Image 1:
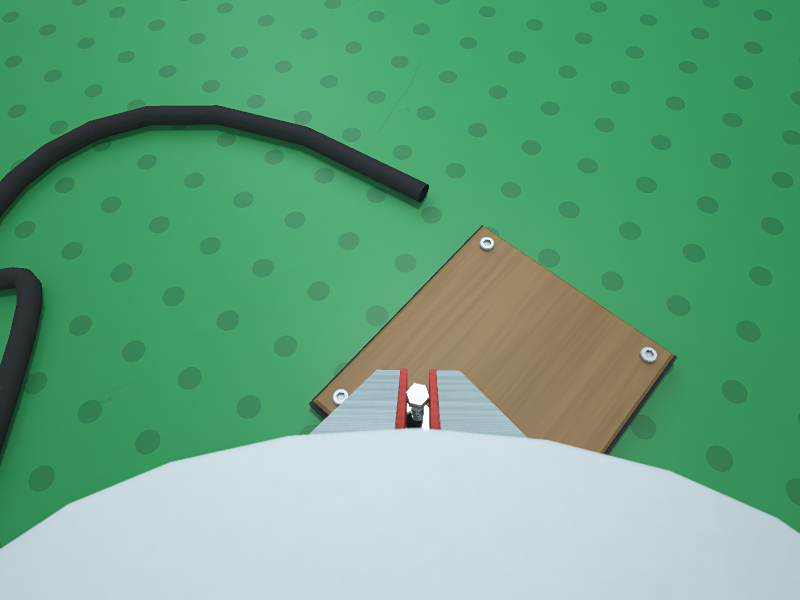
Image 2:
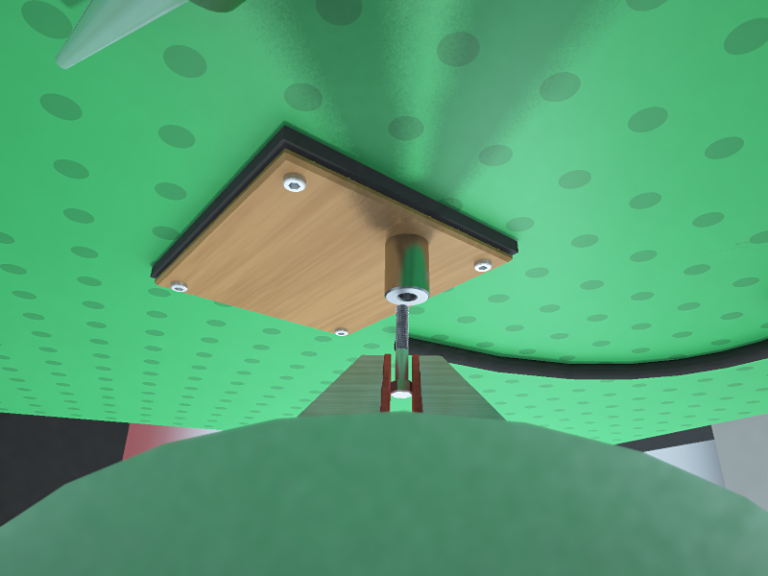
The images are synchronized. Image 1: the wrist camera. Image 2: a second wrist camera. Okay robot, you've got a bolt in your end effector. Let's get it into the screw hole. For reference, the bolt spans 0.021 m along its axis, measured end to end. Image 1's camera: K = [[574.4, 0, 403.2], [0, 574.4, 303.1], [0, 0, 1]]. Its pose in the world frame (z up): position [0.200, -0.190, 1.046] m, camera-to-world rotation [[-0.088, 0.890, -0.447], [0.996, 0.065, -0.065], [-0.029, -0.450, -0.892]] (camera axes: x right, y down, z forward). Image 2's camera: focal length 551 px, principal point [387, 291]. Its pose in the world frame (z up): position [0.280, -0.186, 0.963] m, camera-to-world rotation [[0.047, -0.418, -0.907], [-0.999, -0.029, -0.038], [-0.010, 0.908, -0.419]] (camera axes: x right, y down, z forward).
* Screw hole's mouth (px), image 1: [413, 420]
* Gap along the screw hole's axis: 2 mm
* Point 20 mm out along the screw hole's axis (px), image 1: [411, 394]
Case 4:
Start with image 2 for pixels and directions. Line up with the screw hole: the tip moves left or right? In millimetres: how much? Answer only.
Right, 1 mm
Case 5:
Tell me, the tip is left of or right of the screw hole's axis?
Left
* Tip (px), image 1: [417, 415]
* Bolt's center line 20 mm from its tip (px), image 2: [401, 389]
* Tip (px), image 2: [402, 307]
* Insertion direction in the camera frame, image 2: [0.01, -0.91, 0.42]
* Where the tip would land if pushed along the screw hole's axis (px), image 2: [402, 298]
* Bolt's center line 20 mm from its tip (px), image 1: [417, 395]
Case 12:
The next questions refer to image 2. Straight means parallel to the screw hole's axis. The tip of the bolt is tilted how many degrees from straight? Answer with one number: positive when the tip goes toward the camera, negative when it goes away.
-4°
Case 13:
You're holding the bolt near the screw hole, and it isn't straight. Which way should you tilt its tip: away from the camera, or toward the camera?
toward
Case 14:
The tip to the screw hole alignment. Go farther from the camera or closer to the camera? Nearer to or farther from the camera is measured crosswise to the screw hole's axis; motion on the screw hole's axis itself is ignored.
Closer
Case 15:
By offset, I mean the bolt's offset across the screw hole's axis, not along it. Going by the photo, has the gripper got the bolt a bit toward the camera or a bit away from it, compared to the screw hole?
A bit away from the camera, 1 mm.
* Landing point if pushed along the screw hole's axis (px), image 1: [417, 417]
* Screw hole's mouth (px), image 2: [407, 297]
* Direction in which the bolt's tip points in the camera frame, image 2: [0.02, -0.87, 0.49]
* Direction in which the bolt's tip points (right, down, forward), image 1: [0.02, 0.38, 0.92]
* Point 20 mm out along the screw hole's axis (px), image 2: [407, 380]
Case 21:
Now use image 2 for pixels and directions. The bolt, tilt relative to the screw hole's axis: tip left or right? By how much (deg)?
Right, 1°
